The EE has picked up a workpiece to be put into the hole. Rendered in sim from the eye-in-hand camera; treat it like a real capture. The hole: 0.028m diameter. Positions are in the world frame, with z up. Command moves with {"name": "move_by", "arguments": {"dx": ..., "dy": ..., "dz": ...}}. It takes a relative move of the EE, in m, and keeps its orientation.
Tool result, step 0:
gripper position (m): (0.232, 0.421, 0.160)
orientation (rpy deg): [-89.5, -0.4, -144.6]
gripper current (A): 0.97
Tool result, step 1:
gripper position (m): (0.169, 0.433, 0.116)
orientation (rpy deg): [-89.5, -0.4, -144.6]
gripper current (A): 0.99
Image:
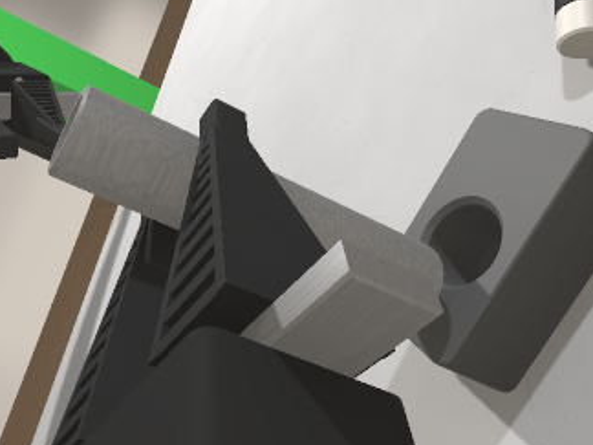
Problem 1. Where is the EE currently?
(0.169, 0.433, 0.116)
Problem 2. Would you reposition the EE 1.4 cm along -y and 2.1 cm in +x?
{"name": "move_by", "arguments": {"dx": 0.021, "dy": -0.014, "dz": 0.000}}
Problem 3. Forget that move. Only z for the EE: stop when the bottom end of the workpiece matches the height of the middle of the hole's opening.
{"name": "move_by", "arguments": {"dx": 0.000, "dy": 0.000, "dz": -0.010}}
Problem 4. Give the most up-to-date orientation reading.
[-89.5, -0.4, -144.6]
